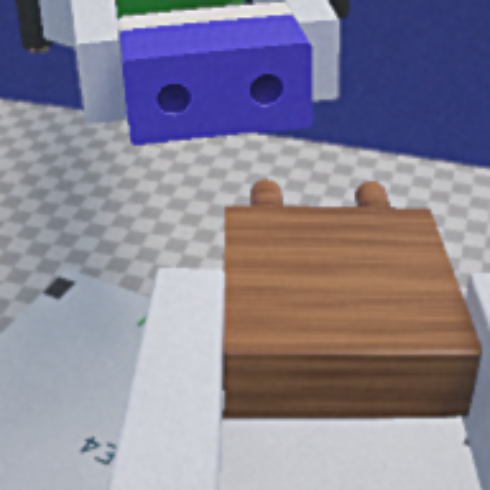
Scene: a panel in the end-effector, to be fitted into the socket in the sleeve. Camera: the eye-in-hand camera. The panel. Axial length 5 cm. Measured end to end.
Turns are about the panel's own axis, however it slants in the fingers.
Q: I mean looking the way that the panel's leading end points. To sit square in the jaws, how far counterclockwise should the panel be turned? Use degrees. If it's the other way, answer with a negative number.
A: 0

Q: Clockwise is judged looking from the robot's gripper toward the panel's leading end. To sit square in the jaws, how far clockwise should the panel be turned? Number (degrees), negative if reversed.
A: 0
